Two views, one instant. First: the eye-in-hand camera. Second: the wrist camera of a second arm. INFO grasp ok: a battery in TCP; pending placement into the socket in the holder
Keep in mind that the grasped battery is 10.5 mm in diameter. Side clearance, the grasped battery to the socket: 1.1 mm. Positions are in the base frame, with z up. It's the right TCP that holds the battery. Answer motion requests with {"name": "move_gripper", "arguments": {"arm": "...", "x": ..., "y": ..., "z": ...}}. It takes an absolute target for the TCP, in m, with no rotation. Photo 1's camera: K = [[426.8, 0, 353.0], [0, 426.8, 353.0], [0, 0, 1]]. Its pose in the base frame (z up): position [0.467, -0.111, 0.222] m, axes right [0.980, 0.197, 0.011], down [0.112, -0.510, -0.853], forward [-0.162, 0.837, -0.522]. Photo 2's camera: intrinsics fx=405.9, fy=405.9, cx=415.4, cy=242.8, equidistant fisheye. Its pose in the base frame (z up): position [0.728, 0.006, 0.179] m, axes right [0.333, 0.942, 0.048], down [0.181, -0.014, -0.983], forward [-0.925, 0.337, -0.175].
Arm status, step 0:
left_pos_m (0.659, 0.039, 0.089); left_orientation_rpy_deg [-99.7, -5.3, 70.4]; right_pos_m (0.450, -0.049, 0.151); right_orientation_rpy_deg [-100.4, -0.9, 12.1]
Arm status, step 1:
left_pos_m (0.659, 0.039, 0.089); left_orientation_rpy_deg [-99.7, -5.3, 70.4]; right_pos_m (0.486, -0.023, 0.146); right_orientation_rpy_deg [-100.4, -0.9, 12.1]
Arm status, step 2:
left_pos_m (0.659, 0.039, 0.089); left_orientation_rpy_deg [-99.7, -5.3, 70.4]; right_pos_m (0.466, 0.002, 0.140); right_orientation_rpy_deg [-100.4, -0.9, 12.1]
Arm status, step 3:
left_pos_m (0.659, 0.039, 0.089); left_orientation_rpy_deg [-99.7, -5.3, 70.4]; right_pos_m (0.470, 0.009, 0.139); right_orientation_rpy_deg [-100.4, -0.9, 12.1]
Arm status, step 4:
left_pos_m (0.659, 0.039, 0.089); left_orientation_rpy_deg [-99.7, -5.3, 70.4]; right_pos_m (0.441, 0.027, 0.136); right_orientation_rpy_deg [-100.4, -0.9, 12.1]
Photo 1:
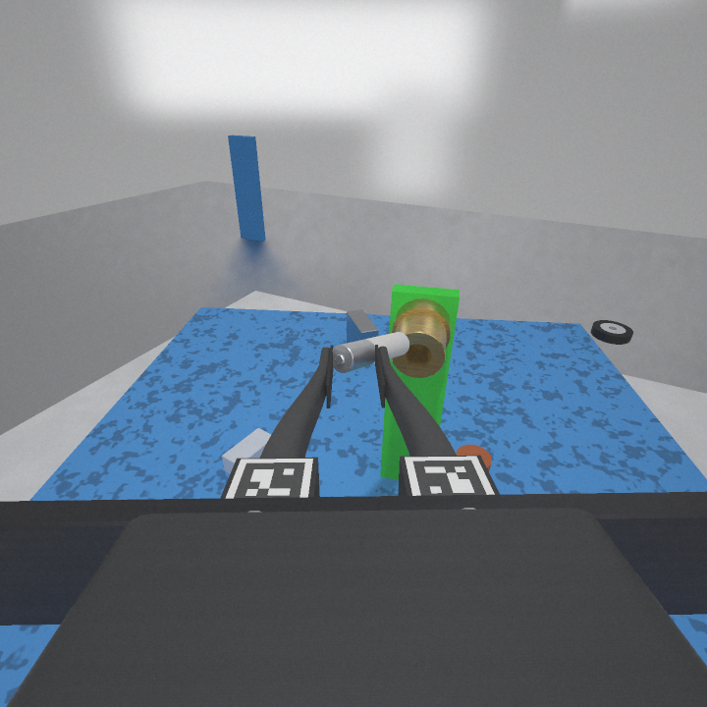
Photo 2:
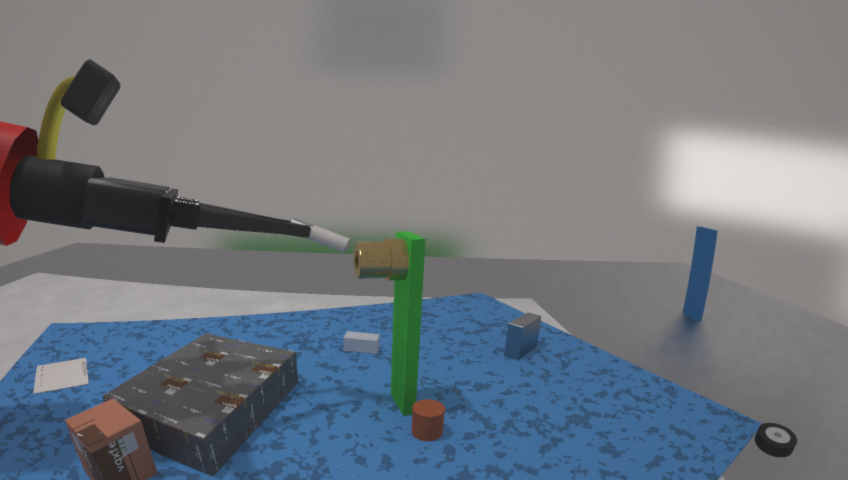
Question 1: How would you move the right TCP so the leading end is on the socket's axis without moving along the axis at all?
{"name": "move_gripper", "arguments": {"arm": "right", "x": 0.450, "y": 0.027, "z": 0.128}}
